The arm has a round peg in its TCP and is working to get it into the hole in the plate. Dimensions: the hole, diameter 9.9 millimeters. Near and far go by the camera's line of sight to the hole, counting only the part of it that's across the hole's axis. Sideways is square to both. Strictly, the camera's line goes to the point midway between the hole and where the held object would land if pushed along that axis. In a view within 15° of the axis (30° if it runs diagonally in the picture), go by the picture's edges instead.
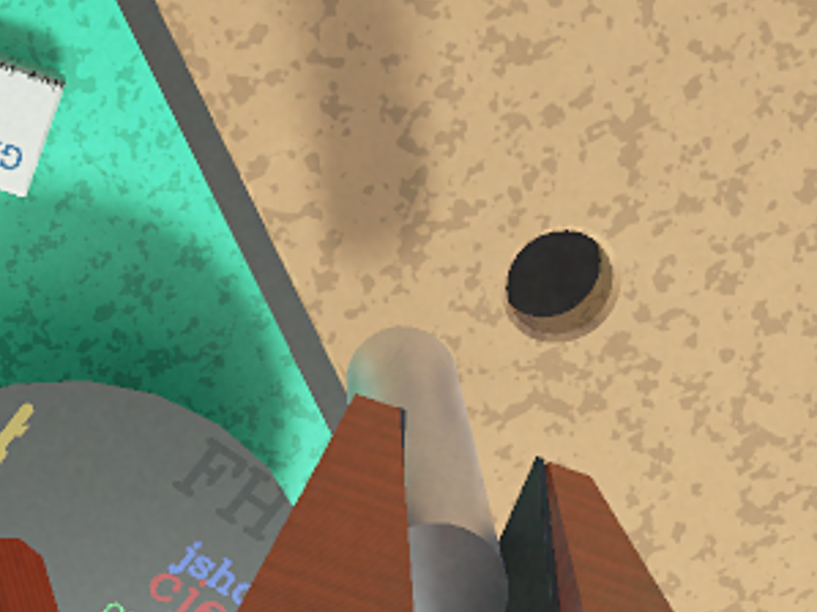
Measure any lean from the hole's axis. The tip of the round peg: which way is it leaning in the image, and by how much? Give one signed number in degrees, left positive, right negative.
-4°

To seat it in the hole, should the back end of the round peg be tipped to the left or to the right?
right

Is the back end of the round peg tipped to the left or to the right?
left

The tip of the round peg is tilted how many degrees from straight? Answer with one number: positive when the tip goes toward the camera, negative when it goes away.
-11°

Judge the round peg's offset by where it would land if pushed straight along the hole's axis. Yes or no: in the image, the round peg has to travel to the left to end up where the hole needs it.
No
